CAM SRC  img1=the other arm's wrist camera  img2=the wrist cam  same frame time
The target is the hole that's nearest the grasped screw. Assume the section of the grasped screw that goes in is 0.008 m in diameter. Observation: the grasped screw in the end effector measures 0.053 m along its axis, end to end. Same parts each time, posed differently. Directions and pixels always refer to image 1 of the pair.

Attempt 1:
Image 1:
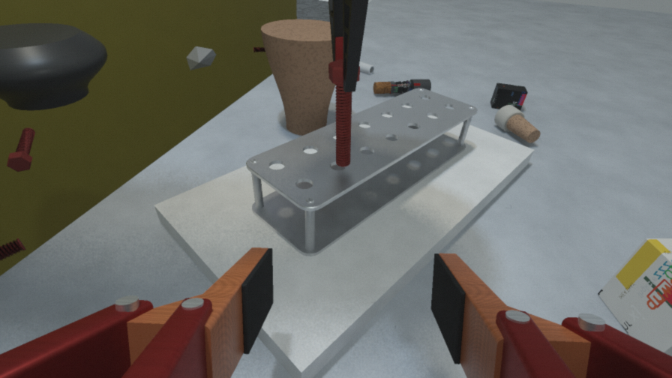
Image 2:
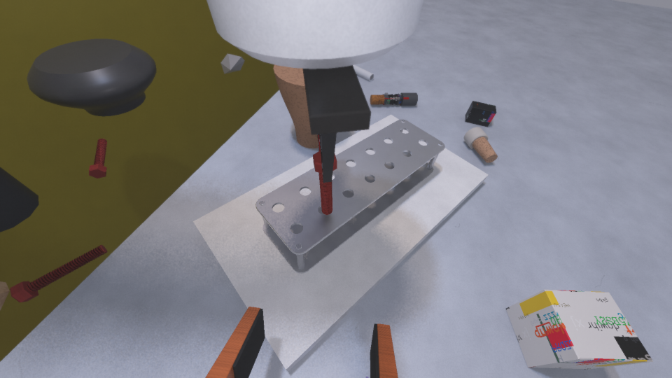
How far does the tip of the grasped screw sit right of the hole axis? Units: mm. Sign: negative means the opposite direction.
+2.7
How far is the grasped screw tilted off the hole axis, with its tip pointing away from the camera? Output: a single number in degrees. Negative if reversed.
+1
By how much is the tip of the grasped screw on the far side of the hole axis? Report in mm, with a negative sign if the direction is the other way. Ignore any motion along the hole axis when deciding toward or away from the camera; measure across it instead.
-3.5
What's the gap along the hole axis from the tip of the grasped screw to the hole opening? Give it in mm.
4.5 mm

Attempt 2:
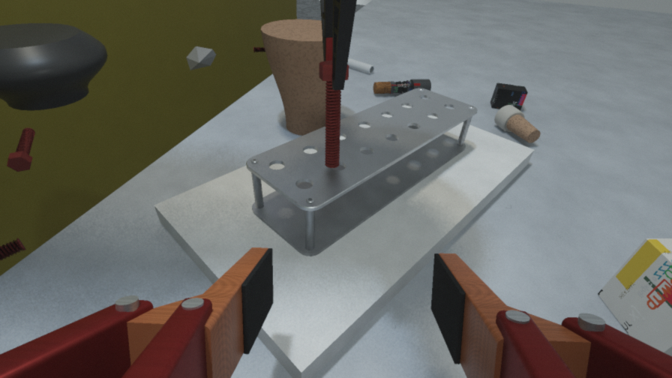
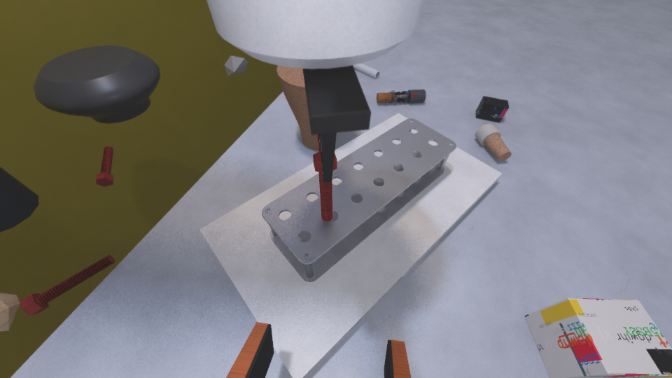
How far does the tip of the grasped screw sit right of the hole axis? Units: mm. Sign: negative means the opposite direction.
-3.3
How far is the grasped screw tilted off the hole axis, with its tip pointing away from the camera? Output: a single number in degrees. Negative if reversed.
-7
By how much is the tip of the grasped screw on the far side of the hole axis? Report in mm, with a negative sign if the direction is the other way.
-2.9
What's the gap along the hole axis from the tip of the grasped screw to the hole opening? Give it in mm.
2.3 mm
